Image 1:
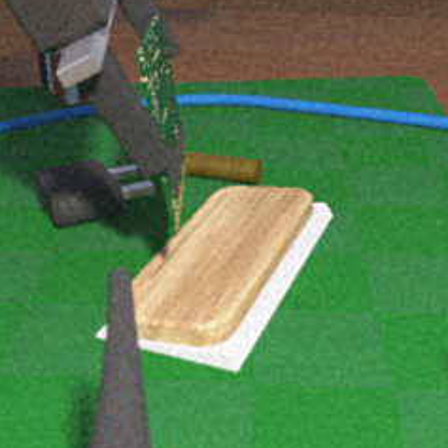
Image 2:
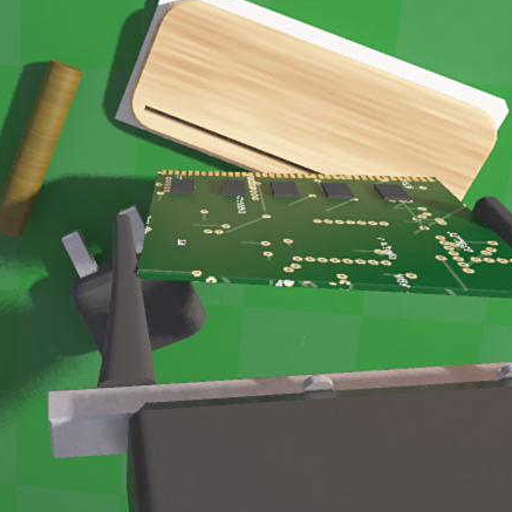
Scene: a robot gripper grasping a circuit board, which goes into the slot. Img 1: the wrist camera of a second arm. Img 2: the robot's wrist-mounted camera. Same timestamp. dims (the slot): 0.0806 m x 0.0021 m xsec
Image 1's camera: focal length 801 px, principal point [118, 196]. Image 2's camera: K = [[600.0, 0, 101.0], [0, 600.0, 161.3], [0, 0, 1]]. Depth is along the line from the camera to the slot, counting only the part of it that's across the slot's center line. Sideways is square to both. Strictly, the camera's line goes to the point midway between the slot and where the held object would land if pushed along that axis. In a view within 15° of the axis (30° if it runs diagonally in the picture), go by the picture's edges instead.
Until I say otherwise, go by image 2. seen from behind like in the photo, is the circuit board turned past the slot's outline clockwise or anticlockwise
anticlockwise
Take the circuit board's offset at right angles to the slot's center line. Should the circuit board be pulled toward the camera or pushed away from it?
pulled
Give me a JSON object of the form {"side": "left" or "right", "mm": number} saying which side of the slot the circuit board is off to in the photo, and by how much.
{"side": "right", "mm": 6.0}
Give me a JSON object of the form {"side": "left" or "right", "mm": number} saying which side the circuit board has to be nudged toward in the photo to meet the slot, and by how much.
{"side": "left", "mm": 6.0}
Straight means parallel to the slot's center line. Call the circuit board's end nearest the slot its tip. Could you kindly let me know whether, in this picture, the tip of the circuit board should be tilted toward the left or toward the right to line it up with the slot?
The tip should be tilted toward the left.
